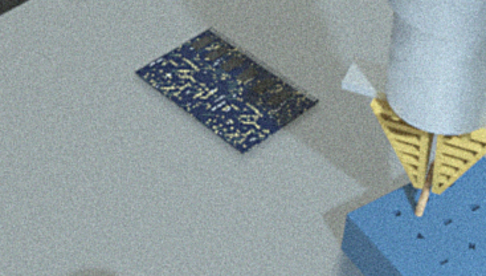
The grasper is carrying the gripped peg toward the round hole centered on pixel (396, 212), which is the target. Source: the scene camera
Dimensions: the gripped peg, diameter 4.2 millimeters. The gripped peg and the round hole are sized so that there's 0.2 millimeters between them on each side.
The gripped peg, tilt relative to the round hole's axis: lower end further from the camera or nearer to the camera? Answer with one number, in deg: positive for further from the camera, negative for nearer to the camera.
-4
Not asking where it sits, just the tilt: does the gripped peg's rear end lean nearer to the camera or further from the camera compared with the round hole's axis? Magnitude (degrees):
further, 4°
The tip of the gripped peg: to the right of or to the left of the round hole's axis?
right
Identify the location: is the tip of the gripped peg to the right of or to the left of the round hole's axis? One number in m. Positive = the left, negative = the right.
-0.0113
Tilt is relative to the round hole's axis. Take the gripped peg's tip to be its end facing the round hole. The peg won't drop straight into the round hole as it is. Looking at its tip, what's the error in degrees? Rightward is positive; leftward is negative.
-4°
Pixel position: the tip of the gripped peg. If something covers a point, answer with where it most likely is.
(418, 213)
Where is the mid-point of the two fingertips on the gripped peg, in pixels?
(428, 187)
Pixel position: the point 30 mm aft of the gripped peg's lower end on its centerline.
(432, 172)
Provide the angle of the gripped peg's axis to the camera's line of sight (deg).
47°
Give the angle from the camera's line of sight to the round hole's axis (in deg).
43°
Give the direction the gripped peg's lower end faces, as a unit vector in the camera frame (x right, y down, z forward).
[-0.18, 0.80, 0.57]
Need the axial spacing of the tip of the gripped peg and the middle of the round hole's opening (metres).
0.0004 m
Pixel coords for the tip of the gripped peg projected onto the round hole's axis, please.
(396, 212)
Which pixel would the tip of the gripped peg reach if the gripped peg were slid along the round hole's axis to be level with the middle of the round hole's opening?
(418, 213)
